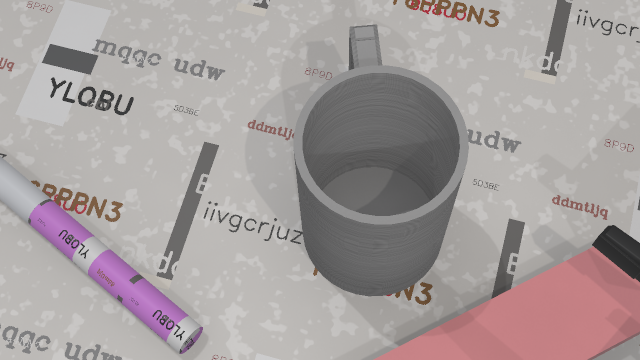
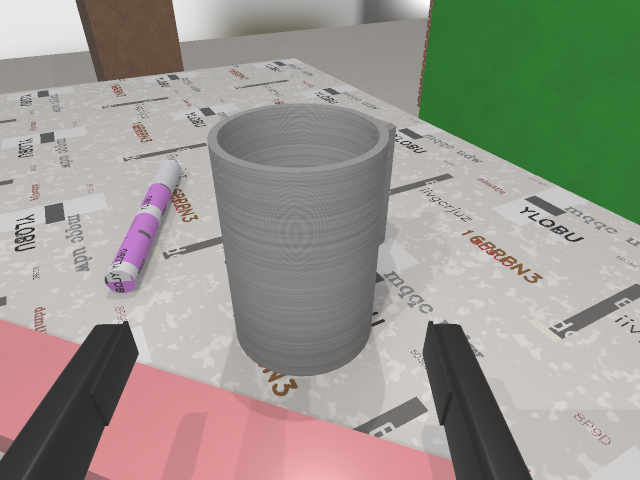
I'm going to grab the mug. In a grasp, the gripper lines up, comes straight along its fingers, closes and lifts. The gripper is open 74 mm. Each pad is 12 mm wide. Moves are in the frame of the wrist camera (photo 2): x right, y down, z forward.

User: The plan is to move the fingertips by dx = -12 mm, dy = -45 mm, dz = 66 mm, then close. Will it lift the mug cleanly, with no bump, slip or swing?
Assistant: No.

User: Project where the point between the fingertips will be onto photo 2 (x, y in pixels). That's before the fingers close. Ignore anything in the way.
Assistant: (263, 190)

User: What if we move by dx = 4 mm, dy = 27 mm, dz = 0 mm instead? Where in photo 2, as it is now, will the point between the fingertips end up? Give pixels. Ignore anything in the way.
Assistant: (295, 442)

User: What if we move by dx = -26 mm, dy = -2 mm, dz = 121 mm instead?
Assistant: (251, 282)

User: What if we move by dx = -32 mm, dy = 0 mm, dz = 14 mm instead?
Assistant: (173, 326)

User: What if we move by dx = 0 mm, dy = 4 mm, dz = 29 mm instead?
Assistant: (287, 330)

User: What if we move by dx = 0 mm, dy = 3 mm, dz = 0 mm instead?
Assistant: (279, 348)

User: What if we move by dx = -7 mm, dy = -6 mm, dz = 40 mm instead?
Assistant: (268, 294)

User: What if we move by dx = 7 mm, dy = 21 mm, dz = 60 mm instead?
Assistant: (312, 356)
